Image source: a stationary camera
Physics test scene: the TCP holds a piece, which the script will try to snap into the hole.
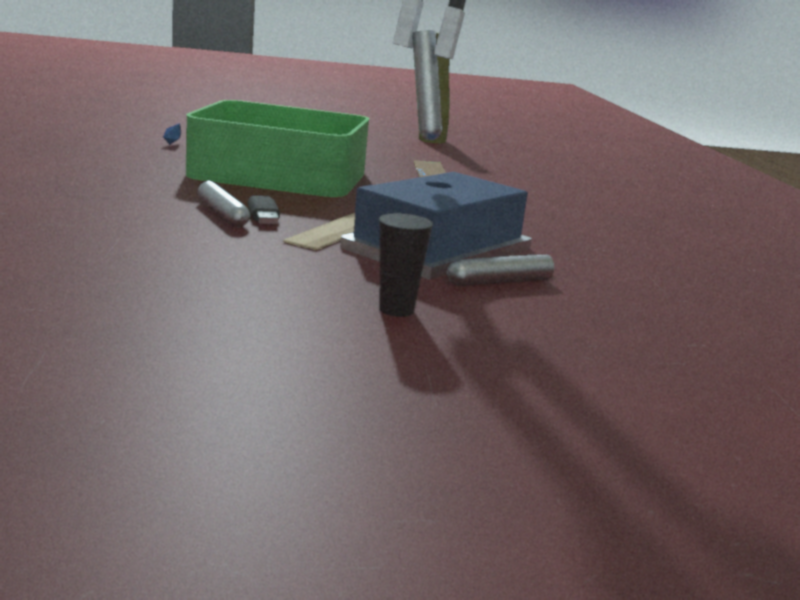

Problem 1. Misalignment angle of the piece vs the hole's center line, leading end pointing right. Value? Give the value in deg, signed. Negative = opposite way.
11
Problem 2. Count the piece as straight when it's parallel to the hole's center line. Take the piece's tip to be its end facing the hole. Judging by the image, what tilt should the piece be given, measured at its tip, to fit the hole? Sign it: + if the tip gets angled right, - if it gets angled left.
-11°
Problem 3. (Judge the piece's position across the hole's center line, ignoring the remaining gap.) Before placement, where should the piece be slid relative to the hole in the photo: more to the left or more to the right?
It should be slid more to the right.
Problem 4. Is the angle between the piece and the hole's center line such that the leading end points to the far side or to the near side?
near side
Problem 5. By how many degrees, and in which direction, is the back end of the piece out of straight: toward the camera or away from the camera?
13°, away from the camera
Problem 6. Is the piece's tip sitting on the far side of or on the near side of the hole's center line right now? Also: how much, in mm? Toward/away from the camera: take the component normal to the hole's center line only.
Unclear from this view: somewhere between 5.0 mm to the far side and 17.0 mm to the far side. I'd look again from closer, or from another side.
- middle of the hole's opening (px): [439, 184]
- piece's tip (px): [431, 140]
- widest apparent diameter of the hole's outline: 26 px
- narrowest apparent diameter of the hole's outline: 6 px
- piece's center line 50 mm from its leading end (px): [425, 57]
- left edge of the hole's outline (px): [425, 183]
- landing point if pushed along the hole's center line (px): [426, 179]
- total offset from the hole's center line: 13.0 mm
